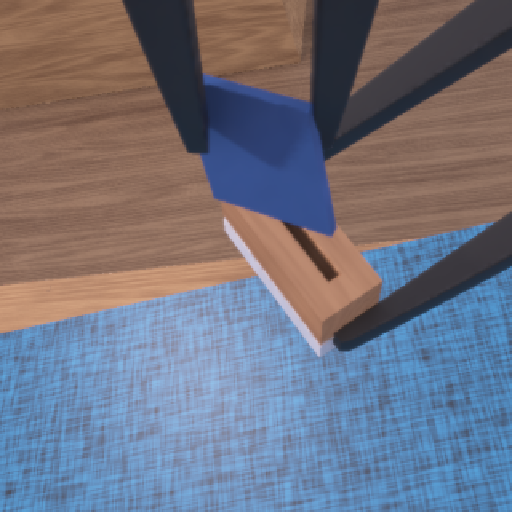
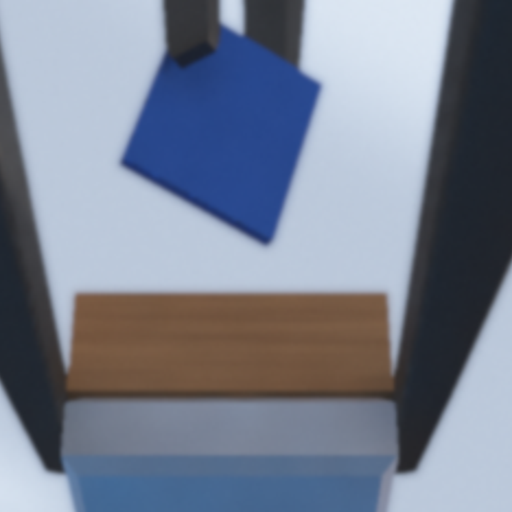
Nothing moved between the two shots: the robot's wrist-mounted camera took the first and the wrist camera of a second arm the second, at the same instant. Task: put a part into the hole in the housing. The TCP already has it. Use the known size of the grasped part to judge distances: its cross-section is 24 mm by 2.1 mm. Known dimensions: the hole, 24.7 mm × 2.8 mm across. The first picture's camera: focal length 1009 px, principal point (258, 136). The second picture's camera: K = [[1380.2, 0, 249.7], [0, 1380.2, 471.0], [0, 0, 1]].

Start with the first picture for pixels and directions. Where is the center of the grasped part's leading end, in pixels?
(274, 213)

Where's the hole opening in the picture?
(298, 232)

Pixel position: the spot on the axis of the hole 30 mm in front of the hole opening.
(299, 162)

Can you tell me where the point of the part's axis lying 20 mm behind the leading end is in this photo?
(254, 139)

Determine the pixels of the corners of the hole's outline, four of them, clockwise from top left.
(259, 192), (270, 185), (340, 274), (328, 281)

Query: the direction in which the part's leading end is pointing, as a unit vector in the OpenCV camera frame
[0.17, 0.67, 0.73]

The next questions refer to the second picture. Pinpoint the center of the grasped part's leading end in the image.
(196, 204)

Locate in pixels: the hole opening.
(231, 330)

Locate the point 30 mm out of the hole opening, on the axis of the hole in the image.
(233, 147)

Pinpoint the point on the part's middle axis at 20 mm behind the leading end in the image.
(233, 102)

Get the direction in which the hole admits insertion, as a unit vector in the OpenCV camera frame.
[0.00, 0.86, -0.50]

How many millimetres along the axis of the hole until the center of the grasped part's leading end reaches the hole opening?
28.3 mm

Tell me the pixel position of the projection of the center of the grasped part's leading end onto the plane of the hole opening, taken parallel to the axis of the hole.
(192, 373)

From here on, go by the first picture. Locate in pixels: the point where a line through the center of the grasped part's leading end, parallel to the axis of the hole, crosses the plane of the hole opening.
(276, 275)

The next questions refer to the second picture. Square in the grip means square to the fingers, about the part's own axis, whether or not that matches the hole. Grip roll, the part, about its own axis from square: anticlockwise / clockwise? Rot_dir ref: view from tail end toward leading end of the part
clockwise

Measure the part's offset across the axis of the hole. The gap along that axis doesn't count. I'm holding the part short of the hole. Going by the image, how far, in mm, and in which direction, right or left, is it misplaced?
4.9 mm, left

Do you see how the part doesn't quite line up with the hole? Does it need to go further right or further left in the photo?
It needs to go further right.

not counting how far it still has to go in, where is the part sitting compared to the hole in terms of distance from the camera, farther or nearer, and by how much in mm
farther, 9.5 mm

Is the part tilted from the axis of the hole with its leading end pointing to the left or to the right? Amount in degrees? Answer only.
14 degrees left

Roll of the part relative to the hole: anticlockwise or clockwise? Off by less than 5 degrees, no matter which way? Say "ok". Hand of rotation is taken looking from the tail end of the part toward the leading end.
anticlockwise

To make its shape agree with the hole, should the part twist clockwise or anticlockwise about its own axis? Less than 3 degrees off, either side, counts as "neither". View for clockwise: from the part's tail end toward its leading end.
clockwise

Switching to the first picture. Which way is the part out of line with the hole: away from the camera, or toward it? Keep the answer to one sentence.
It is out of line toward the camera.

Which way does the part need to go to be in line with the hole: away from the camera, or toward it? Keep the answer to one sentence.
It needs to go away from the camera.
